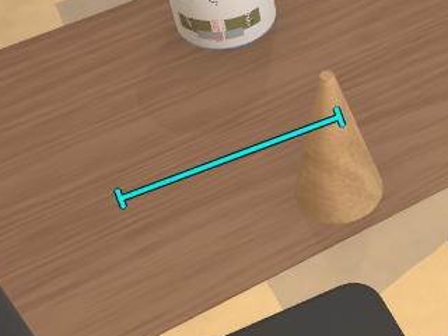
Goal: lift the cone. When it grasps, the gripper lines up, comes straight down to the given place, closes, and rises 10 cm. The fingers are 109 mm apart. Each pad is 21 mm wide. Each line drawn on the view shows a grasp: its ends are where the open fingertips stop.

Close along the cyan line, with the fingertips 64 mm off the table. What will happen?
A finger hits the cone on the way in.
